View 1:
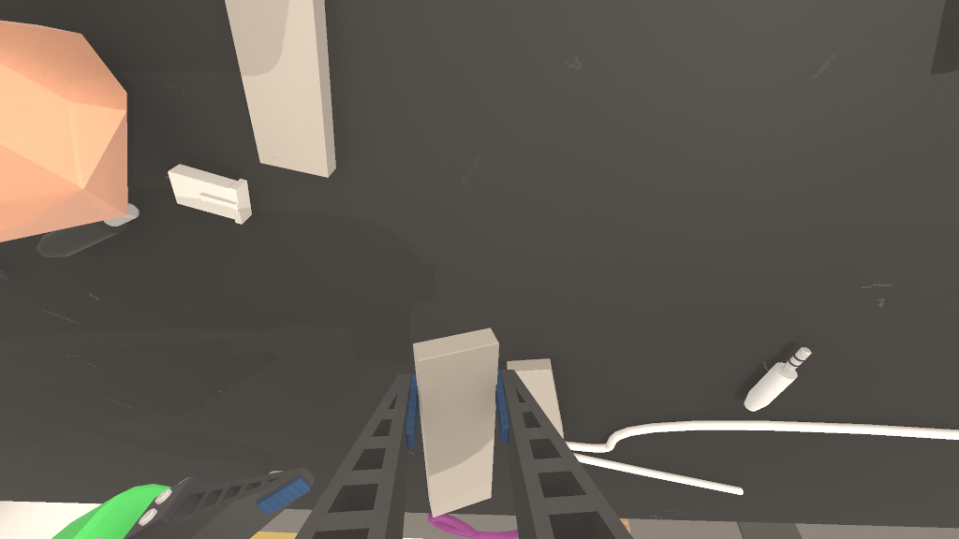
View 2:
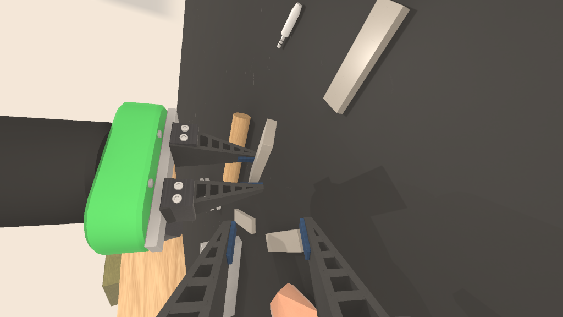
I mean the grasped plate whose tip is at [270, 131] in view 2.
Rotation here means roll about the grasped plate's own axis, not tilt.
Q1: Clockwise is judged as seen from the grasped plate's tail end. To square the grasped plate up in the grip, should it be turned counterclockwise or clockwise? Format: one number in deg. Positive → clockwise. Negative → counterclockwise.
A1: 14
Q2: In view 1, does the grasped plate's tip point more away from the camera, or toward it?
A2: Away
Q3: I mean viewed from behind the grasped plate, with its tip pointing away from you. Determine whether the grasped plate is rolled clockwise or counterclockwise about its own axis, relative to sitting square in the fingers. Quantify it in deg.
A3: Counterclockwise, 14 degrees
